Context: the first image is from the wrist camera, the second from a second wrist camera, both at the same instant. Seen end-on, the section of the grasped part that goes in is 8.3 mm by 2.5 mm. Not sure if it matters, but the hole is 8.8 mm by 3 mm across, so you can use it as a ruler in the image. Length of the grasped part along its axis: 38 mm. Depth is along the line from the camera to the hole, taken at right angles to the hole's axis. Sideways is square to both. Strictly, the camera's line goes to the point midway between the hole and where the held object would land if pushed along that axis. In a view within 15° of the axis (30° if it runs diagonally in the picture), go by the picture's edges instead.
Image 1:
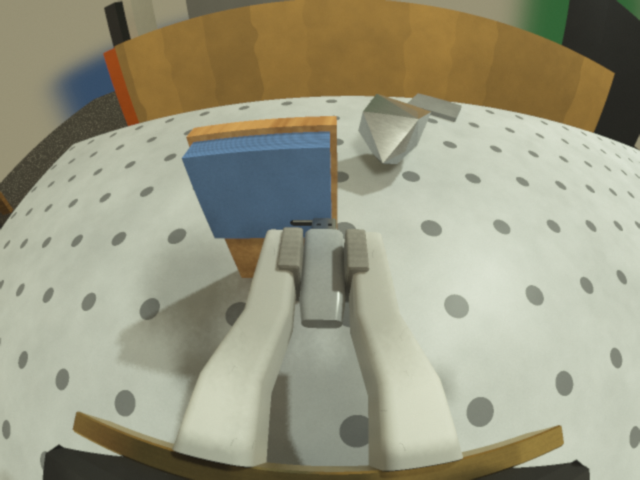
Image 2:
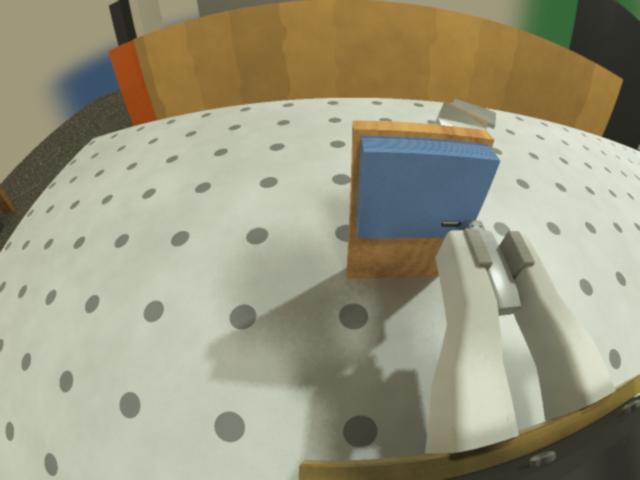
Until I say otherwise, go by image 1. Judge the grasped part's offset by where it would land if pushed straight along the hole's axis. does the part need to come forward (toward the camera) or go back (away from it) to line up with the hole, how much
back, 3.3 mm
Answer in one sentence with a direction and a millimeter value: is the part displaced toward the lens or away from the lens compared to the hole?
It is displaced 3.3 mm toward the lens.
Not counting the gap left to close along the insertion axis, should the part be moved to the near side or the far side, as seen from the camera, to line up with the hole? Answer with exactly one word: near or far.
far
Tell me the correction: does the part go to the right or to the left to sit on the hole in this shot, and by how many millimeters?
To the left, 7.6 millimeters
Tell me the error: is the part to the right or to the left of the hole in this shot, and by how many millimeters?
To the right, 7.6 millimeters
